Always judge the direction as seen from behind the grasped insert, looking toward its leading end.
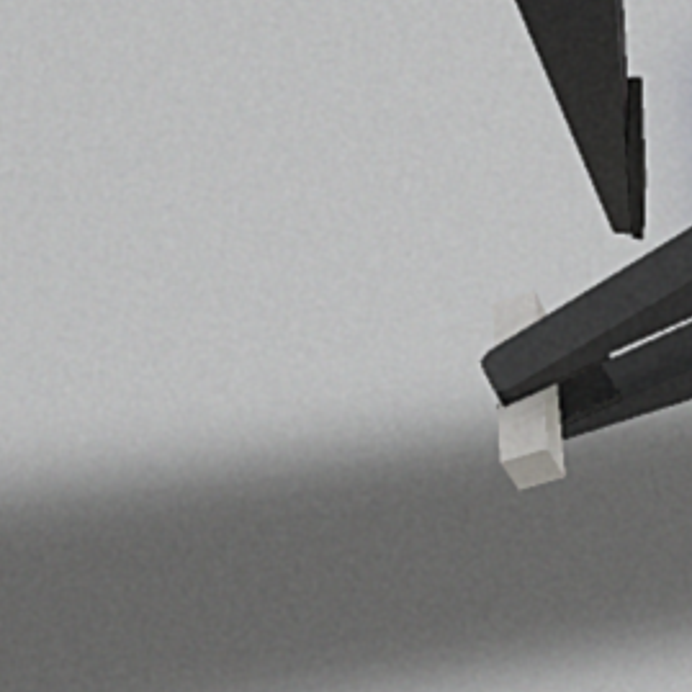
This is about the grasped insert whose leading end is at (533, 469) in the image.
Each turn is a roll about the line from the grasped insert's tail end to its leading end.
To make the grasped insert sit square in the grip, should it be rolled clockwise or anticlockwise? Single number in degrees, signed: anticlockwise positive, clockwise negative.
9
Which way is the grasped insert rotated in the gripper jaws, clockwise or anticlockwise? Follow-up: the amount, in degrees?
9 degrees clockwise
